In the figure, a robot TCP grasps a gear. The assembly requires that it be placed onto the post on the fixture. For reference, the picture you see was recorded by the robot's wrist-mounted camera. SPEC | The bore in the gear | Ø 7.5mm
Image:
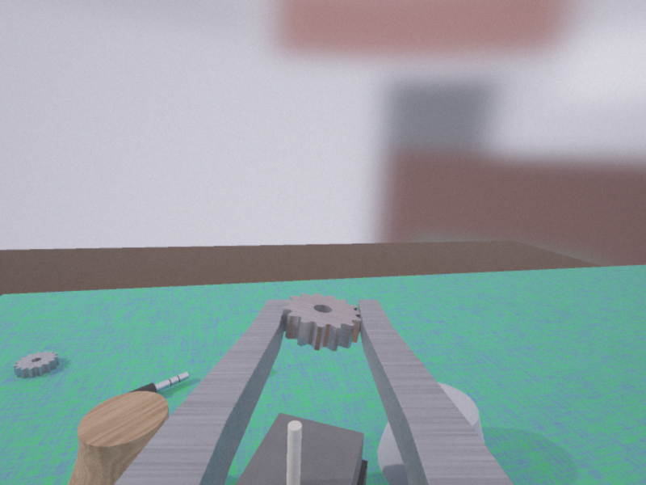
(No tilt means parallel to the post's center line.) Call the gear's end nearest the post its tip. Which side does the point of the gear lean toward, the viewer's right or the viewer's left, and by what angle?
The viewer's left, 6°

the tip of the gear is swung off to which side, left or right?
left

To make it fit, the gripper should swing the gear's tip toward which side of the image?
Right

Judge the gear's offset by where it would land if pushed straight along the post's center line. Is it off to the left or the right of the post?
right

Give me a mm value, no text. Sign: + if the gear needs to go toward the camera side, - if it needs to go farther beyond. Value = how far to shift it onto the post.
-6
